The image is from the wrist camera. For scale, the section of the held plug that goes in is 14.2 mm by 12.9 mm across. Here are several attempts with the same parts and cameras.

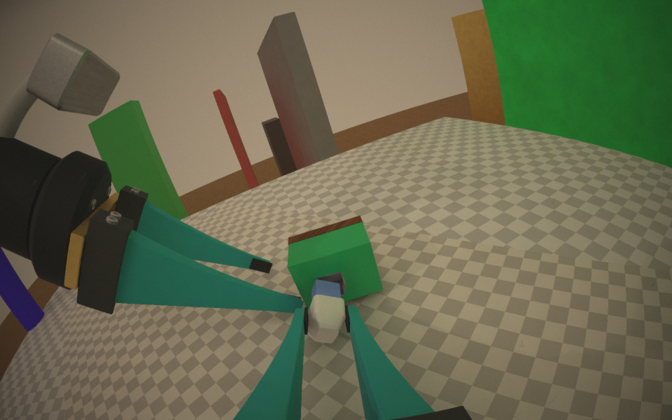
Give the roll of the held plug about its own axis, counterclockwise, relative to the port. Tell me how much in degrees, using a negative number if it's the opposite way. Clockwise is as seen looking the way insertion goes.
-32.9
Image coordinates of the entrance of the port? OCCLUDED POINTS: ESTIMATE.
(332, 286)

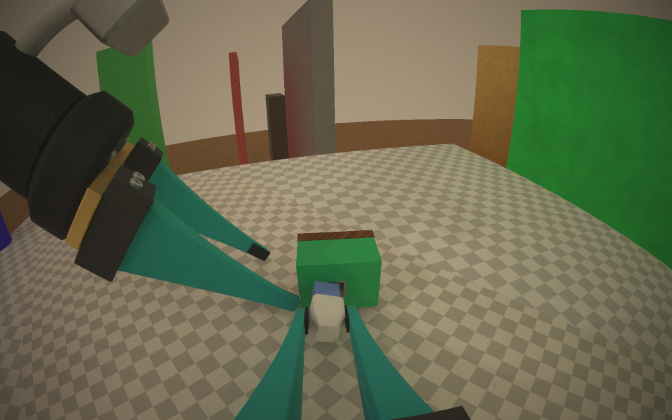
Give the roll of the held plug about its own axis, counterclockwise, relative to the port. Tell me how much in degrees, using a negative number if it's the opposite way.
-14.7
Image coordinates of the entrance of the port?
(332, 292)

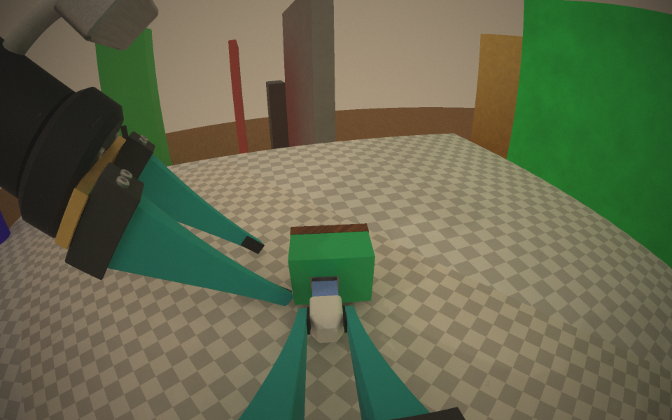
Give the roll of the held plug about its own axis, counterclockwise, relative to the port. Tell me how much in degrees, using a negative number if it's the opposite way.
0.0
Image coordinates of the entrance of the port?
(324, 287)

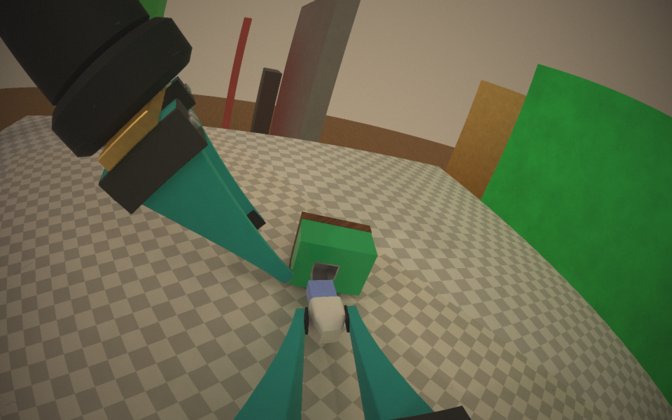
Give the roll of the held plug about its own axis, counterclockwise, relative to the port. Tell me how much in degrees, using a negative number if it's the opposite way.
+4.5
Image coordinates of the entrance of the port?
(323, 274)

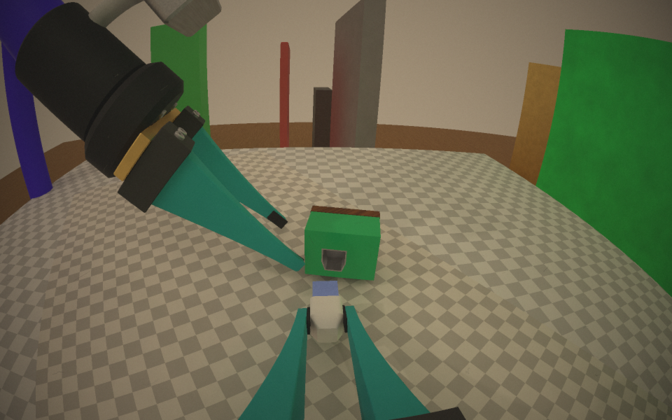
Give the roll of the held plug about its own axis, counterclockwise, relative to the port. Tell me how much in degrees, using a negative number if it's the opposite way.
+1.8
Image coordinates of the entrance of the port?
(333, 260)

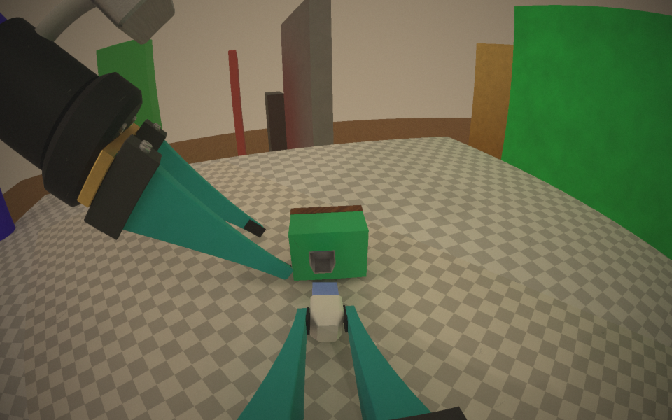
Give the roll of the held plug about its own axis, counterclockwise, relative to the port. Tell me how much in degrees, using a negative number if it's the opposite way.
-5.1
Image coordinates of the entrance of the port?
(322, 262)
